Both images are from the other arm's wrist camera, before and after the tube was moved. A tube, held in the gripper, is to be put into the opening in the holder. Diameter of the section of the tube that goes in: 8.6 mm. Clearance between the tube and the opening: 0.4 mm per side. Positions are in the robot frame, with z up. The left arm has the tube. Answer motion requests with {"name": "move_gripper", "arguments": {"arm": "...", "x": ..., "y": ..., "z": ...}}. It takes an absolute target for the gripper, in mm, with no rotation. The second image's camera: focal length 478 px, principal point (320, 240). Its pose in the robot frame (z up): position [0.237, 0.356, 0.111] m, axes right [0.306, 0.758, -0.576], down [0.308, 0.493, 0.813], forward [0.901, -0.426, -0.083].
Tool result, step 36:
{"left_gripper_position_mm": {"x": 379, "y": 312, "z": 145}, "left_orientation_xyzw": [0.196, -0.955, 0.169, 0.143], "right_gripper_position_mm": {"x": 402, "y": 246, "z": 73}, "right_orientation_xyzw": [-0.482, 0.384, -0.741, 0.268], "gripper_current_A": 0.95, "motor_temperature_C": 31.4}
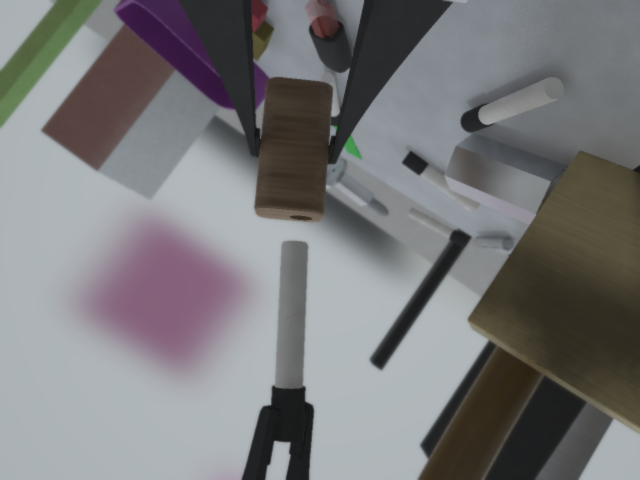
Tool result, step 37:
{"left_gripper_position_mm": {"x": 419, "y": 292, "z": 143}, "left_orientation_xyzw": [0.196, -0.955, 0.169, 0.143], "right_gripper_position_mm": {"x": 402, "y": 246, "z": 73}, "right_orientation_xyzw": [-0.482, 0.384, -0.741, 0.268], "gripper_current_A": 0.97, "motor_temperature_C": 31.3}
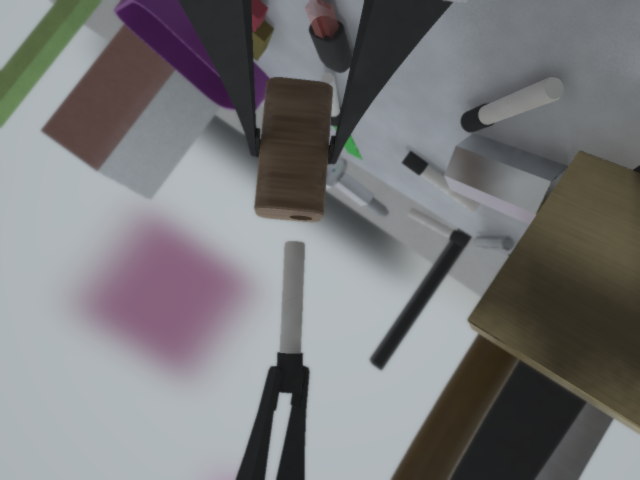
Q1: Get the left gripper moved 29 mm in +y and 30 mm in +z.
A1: {"name": "move_gripper", "arguments": {"arm": "left", "x": 419, "y": 321, "z": 173}}
